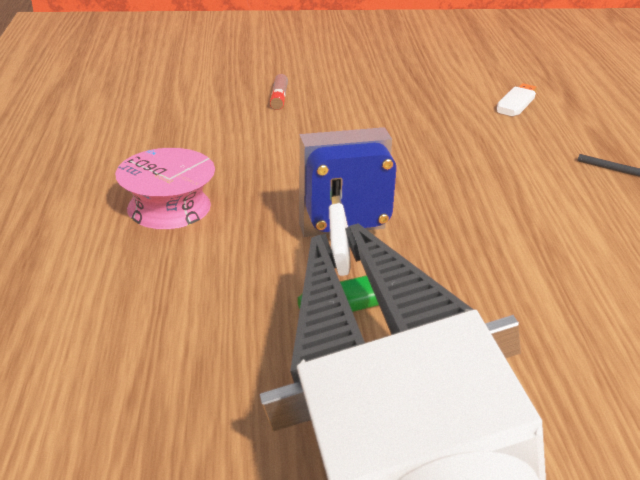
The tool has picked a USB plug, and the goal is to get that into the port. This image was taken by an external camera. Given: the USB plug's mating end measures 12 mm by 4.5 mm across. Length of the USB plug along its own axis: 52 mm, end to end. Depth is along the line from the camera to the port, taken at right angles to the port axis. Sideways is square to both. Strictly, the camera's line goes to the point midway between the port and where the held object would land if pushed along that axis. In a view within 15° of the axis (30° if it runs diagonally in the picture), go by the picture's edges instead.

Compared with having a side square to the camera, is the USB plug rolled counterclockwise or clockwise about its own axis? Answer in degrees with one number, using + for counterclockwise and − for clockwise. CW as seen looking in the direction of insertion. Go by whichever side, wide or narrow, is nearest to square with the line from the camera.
8
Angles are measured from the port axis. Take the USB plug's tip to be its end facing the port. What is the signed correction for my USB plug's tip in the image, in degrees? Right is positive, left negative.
-11°
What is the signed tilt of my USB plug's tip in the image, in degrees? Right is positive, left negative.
11°
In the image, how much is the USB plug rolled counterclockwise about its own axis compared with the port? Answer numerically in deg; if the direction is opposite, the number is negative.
13
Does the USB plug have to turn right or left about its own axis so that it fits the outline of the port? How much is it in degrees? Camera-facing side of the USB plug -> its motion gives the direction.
13 degrees right
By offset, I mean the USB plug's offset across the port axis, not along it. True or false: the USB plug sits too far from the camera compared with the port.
True
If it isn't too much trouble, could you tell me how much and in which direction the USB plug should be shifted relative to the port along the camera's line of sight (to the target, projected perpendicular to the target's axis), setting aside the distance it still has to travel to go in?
1.1 mm toward the camera
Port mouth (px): (336, 189)
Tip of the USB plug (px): (337, 205)
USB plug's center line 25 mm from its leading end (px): (339, 232)
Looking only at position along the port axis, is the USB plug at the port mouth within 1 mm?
No
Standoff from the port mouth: 13.0 mm
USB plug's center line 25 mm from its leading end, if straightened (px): (349, 231)
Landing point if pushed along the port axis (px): (332, 192)
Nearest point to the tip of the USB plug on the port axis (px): (341, 201)
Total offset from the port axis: 2.9 mm
